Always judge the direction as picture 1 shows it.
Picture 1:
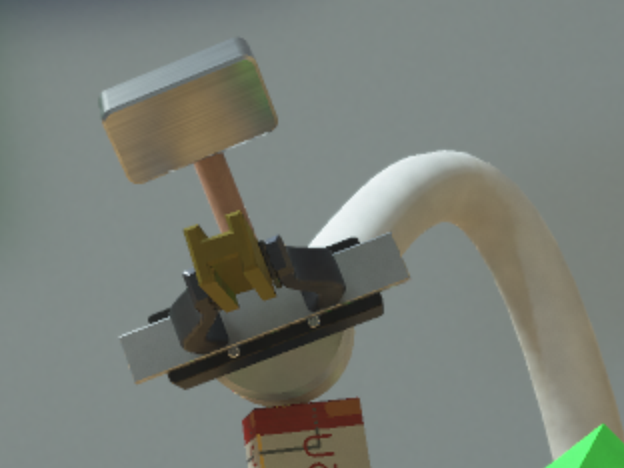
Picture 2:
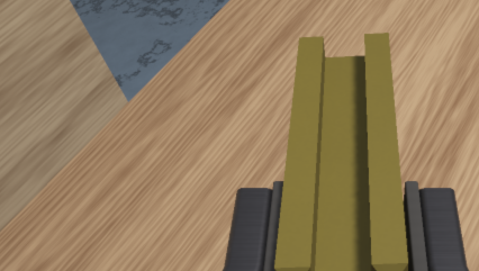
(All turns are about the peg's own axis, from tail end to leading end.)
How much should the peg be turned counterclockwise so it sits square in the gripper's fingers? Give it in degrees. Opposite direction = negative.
4

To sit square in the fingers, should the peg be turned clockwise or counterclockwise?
Counterclockwise
